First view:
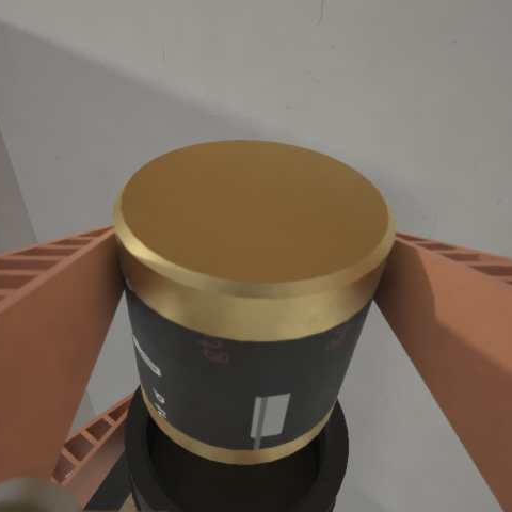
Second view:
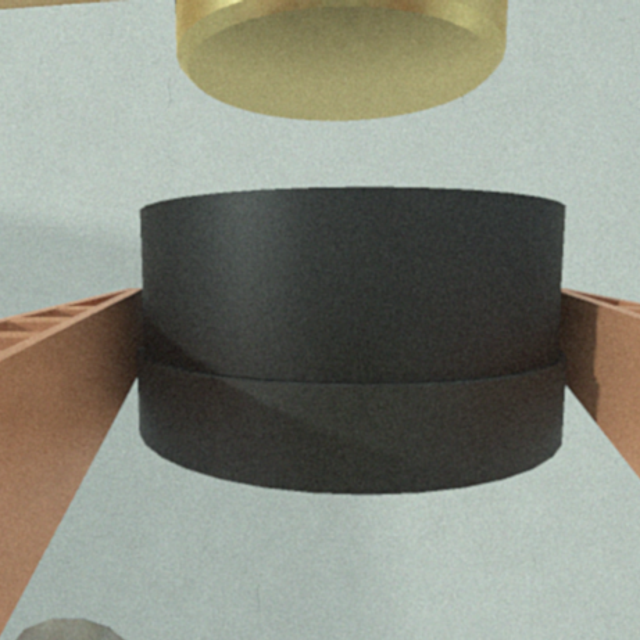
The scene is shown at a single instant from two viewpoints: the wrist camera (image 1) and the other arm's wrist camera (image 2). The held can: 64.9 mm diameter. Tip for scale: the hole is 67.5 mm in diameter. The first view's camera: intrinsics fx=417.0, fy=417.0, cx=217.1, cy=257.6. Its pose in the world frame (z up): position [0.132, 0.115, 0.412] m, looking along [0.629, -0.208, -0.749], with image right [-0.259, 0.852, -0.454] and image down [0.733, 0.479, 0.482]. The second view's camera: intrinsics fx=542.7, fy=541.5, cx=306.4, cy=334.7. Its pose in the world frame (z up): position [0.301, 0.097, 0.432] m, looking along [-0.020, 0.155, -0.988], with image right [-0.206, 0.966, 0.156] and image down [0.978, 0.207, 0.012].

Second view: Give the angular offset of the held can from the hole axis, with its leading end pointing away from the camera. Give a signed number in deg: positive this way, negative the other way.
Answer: -1

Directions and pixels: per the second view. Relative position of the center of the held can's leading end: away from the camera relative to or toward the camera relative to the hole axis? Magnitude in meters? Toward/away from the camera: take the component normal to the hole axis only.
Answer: Away, 0.002 m

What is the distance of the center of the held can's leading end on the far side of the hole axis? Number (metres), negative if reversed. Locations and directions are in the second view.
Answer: 0.002

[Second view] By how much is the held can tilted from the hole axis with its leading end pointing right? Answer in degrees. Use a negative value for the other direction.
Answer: 0
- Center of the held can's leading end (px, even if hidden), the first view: (237, 369)
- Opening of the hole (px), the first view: (236, 420)
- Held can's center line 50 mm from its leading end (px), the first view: (247, 254)
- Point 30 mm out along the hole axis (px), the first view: (239, 373)
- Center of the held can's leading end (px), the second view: (338, 79)
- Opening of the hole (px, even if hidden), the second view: (346, 217)
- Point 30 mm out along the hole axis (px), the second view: (348, 66)
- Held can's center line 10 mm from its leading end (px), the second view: (338, 28)
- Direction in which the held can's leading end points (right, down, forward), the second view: [0.00, 0.99, 0.11]
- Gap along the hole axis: 0.028 m
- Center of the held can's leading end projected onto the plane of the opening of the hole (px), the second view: (337, 218)
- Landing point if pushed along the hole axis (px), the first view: (234, 413)
